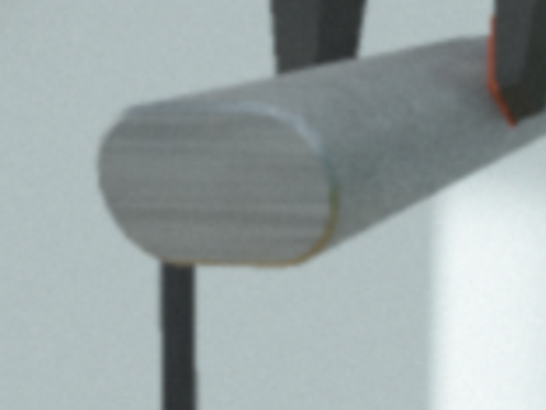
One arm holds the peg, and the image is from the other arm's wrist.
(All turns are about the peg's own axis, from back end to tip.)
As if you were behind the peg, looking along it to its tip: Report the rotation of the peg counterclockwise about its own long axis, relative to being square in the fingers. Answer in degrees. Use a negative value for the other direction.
16
